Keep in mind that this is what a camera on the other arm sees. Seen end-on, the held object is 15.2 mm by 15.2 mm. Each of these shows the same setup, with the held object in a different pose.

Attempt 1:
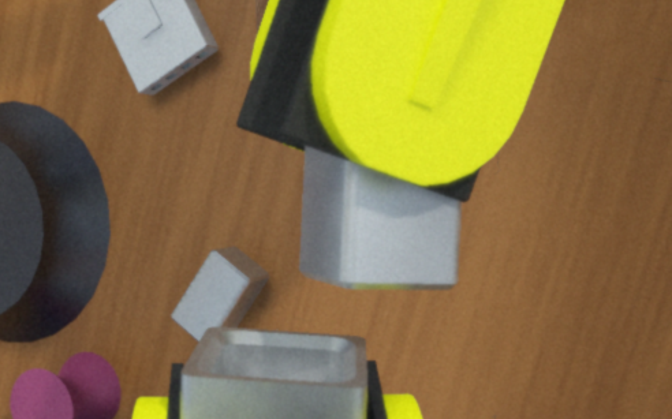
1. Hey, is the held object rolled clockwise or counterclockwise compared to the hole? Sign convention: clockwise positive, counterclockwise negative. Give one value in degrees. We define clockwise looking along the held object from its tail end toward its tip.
-25

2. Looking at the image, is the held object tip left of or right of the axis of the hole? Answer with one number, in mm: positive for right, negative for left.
11

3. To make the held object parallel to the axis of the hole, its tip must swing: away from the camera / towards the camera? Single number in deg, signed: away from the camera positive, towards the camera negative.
7

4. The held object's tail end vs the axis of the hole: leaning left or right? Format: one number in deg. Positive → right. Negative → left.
0

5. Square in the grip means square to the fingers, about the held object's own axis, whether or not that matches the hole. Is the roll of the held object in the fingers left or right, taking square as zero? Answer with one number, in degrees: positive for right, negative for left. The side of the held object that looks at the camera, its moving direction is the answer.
2
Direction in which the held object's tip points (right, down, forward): [-0.05, 1.00, 0.03]
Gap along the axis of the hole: 10 mm

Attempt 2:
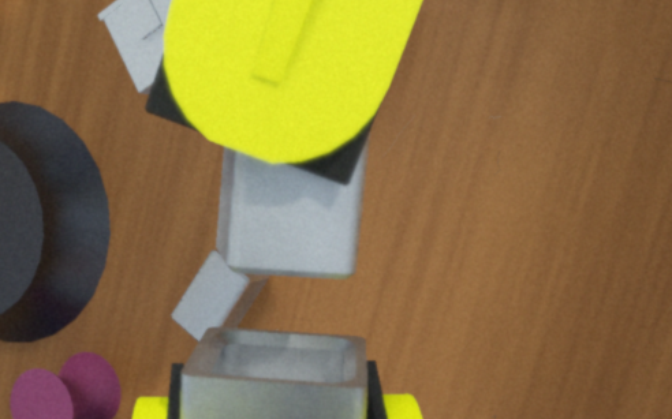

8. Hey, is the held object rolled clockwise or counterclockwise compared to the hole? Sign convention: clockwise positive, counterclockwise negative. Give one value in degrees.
-14

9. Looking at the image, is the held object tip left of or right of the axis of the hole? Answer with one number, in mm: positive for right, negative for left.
0

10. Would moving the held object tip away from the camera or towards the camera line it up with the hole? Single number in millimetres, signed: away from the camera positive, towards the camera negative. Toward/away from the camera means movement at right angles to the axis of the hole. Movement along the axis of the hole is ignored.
2

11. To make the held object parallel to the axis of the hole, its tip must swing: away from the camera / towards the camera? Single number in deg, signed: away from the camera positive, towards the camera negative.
2

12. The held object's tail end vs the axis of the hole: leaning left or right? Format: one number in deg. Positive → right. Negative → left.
3

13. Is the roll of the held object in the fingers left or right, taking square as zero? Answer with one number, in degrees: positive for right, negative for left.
14
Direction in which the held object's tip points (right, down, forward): [-0.08, 0.99, 0.12]
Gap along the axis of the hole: 12 mm

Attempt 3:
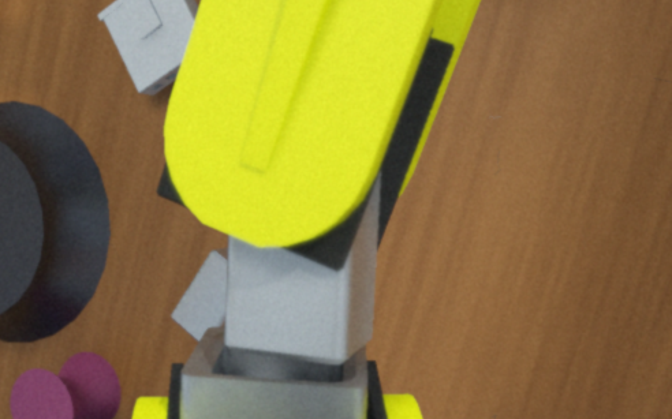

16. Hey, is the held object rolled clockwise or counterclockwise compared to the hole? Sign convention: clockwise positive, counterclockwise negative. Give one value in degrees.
14

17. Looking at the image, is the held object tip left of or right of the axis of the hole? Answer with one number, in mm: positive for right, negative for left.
2

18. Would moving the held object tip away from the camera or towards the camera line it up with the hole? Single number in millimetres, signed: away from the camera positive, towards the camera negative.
2

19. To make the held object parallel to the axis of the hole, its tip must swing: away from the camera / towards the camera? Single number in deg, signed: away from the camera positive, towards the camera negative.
4

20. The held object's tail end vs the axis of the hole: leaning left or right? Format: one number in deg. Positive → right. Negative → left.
0

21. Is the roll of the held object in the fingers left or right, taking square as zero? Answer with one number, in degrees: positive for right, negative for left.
0
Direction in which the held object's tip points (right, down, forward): [-0.04, 1.00, 0.07]
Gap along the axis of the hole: 2 mm

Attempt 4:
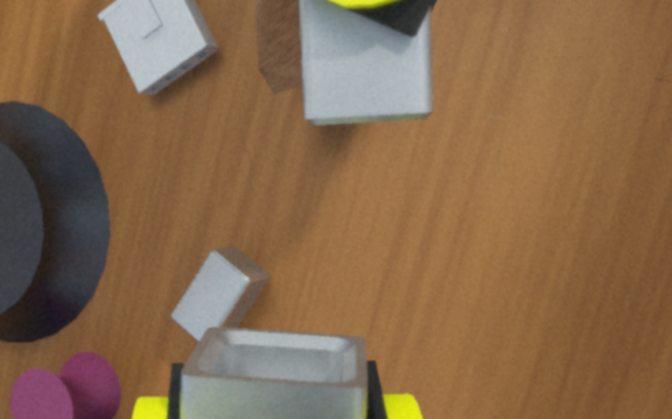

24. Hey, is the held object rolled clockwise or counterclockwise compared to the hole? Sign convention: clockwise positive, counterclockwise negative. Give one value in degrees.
0

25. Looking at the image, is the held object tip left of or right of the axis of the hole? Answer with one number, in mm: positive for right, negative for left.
10

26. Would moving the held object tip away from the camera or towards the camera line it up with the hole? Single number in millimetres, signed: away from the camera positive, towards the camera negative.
-5

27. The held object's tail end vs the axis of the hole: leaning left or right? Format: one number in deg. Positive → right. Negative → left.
-5
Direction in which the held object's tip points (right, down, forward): [0.06, 0.99, 0.14]
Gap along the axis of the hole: 29 mm

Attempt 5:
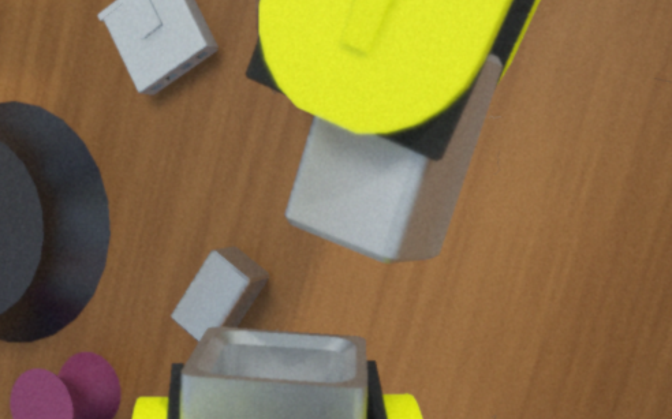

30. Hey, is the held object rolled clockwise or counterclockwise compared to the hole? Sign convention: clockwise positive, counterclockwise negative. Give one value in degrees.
28

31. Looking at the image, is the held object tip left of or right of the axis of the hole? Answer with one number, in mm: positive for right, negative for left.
9

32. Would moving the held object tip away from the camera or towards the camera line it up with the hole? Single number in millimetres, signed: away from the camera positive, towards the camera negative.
1

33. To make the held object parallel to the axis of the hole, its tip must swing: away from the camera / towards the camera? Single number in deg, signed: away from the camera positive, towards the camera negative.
-1

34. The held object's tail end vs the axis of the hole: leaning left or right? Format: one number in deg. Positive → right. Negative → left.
14

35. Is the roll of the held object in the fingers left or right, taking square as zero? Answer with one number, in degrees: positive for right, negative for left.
-13
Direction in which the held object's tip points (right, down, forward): [-0.27, 0.94, 0.19]
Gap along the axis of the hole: 15 mm

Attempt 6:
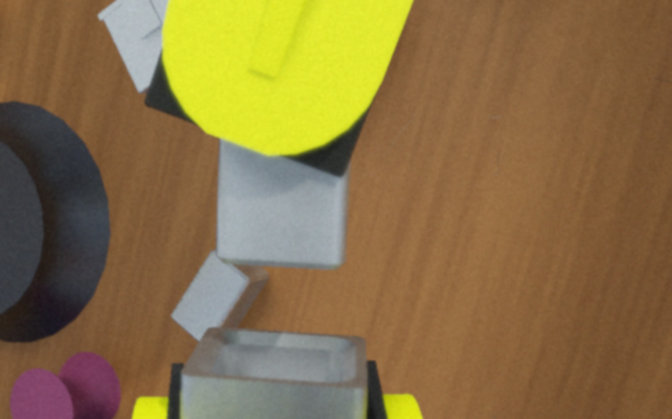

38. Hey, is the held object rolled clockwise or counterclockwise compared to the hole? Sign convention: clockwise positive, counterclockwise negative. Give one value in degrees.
0

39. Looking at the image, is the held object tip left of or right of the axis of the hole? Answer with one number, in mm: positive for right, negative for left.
0

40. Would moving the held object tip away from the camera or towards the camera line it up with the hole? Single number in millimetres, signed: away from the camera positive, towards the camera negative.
0

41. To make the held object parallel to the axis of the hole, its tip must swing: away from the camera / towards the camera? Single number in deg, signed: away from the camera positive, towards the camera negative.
0

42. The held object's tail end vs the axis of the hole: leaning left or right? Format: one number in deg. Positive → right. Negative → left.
0

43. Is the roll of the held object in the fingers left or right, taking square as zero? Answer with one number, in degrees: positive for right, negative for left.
0
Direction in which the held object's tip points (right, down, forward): [-0.03, 0.99, 0.15]
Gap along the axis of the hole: 13 mm

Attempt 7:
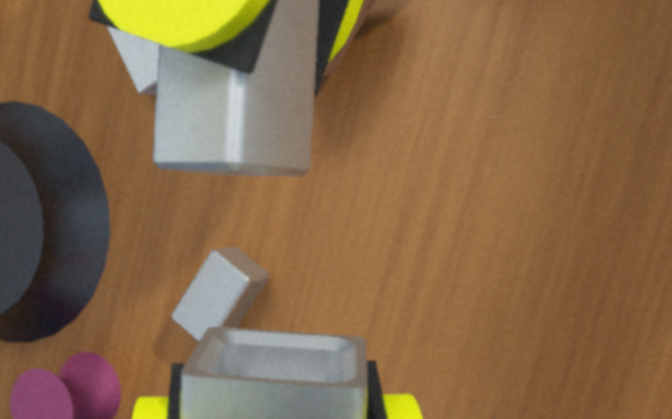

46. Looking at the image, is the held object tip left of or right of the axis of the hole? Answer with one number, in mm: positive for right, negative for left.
-7

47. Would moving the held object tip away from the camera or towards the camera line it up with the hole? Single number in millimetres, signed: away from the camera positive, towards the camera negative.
-5

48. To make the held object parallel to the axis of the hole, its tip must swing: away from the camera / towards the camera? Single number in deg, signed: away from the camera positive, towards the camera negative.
8

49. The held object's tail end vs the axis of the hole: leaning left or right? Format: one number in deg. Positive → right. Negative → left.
1
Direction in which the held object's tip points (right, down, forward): [-0.05, 1.00, 0.01]
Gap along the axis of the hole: 22 mm

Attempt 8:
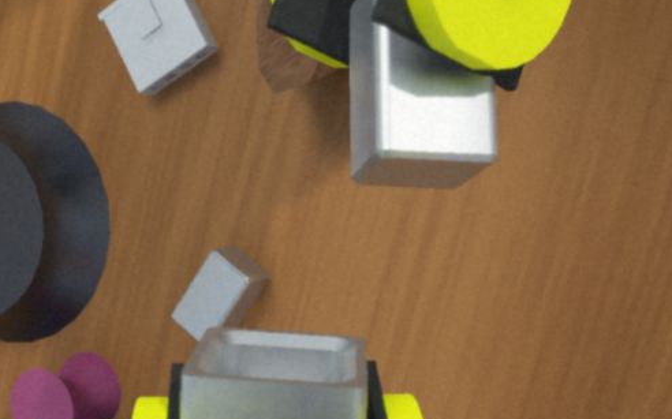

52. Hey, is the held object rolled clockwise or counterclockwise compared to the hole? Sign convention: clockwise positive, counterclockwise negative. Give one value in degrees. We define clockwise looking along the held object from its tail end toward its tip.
-13

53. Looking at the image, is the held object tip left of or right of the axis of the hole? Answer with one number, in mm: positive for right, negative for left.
16

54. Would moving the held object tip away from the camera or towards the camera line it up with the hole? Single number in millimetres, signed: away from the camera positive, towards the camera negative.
-6

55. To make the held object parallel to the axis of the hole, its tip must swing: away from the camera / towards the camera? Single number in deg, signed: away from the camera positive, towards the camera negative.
21

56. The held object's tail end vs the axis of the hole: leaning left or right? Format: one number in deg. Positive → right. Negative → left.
-4
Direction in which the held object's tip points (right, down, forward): [-0.02, 0.98, -0.21]
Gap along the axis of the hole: 23 mm
